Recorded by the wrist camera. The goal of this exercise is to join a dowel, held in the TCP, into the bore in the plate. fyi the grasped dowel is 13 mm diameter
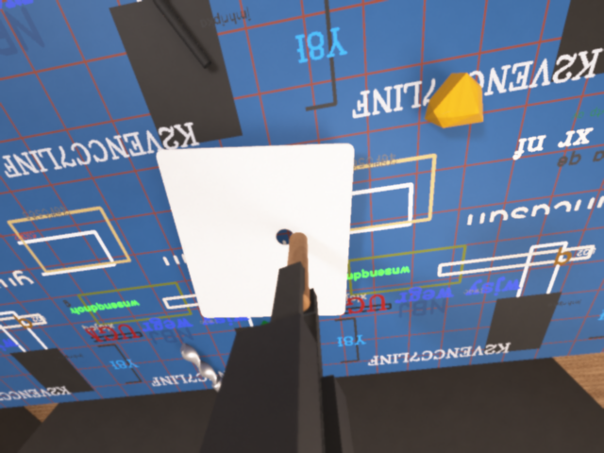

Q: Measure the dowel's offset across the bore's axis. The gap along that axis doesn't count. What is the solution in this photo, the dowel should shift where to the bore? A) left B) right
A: A
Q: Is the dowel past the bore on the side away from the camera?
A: No
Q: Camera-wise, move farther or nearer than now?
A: Farther
